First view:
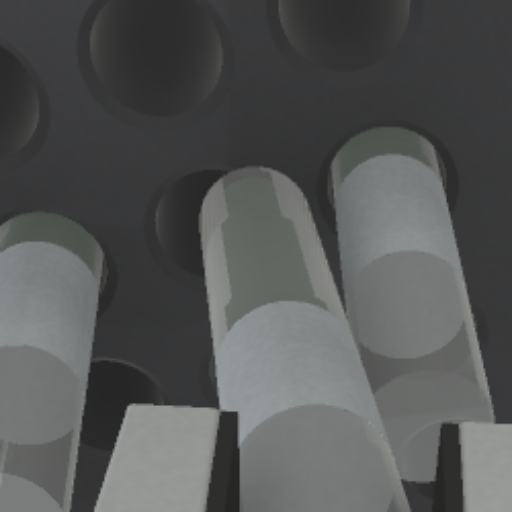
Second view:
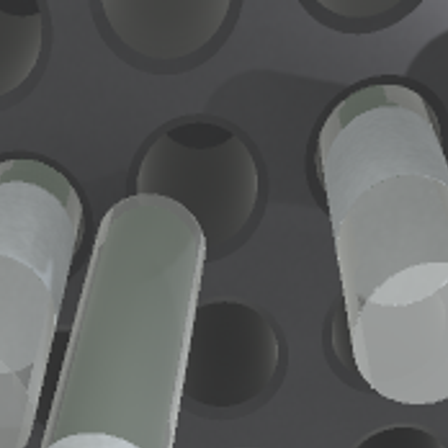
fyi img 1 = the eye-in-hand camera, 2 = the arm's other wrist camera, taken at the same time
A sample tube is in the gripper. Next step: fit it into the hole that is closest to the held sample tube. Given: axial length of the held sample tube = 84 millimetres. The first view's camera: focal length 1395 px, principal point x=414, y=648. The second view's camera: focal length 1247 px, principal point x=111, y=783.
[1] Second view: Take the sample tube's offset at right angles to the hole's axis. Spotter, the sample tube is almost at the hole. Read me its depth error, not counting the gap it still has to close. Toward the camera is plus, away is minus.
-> -4.1 mm
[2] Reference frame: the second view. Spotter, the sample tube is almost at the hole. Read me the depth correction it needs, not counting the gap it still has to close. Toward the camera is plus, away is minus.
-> +4.1 mm
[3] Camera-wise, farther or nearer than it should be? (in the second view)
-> Farther
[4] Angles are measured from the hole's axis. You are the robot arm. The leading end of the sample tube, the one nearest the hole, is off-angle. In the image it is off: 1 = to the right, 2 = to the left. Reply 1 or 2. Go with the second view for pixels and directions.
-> 1
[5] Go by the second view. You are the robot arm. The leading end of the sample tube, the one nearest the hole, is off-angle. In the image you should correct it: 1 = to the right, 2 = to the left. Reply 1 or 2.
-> 2
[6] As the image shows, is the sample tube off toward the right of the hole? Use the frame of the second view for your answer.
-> No
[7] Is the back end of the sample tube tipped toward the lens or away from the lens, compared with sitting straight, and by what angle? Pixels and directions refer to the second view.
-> Away from the lens, 10°
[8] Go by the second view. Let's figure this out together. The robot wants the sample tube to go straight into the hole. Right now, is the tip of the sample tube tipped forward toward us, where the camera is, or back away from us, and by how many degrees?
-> Forward toward us, 10 degrees.
